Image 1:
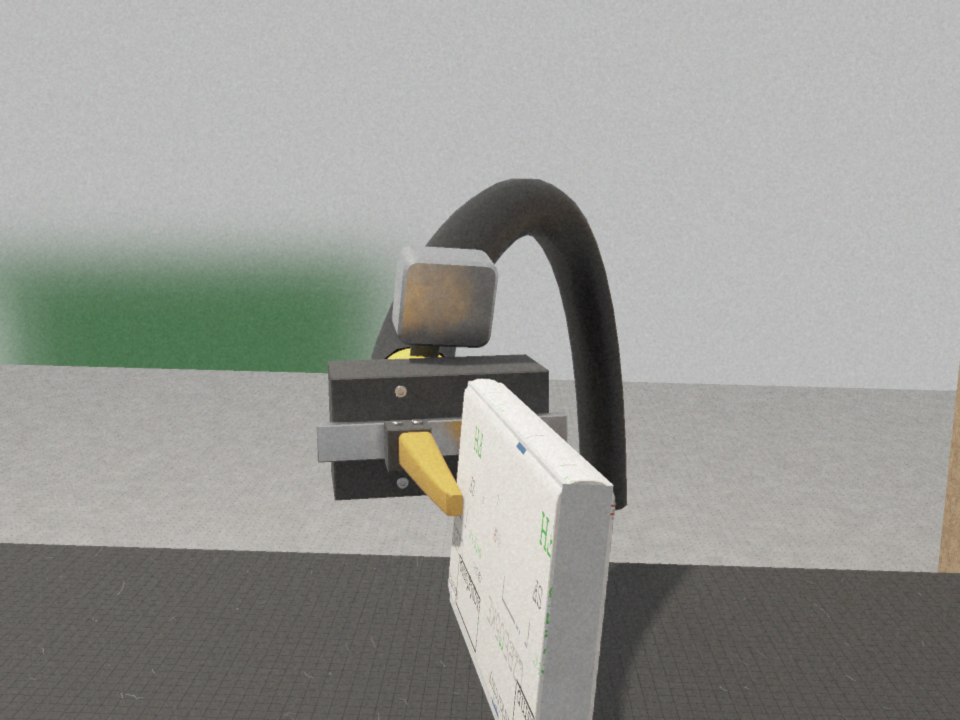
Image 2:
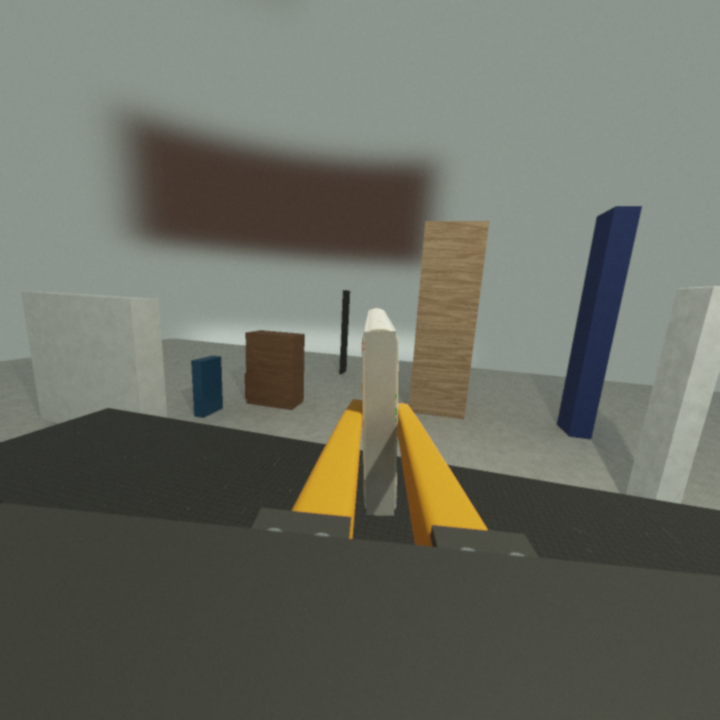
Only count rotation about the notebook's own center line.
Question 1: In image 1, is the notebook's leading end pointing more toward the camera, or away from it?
Toward

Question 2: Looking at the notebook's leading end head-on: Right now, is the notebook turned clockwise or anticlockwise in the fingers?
Clockwise

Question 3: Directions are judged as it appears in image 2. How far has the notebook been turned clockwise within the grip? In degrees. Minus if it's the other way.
-5
